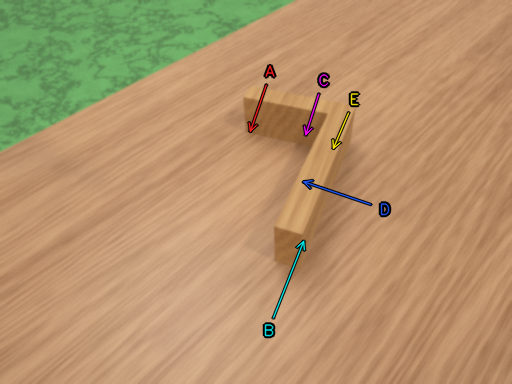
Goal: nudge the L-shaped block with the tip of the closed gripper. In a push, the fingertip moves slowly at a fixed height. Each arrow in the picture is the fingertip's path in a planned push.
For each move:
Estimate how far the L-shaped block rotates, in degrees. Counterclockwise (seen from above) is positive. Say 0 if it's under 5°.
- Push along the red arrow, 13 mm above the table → 20
